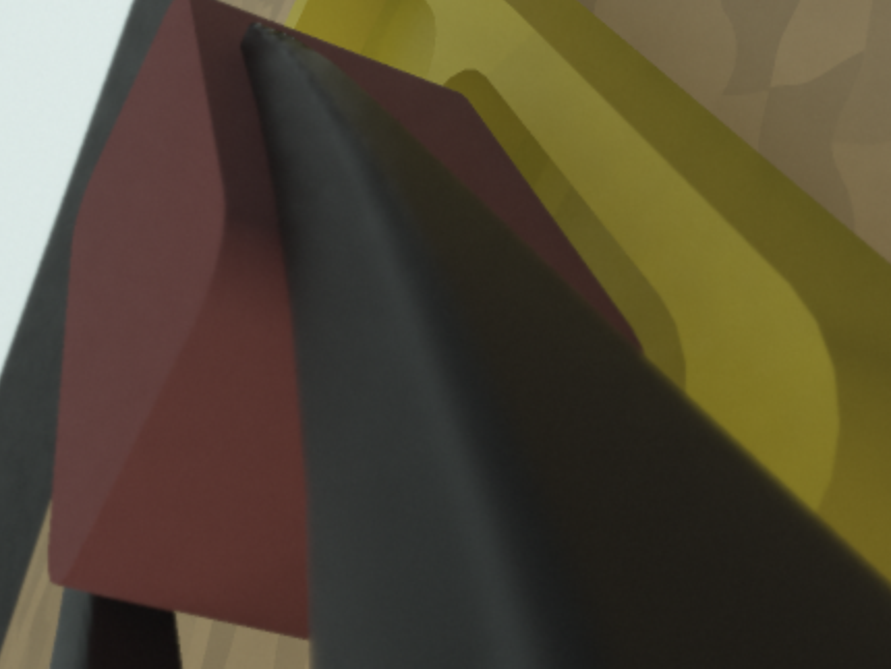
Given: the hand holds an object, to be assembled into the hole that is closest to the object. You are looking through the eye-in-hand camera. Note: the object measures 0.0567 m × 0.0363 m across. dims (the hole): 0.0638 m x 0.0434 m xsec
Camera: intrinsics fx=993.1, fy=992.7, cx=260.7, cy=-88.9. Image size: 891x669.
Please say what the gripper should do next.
It's lined up and straight, so push it straight in.
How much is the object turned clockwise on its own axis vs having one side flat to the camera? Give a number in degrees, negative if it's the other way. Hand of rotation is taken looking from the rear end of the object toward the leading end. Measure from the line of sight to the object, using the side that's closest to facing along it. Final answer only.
31
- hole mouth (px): (465, 325)
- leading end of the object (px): (456, 327)
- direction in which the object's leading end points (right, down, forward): [0.90, 0.37, 0.24]
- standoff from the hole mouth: 2.2 mm
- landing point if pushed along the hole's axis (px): (473, 332)
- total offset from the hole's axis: 2.0 mm
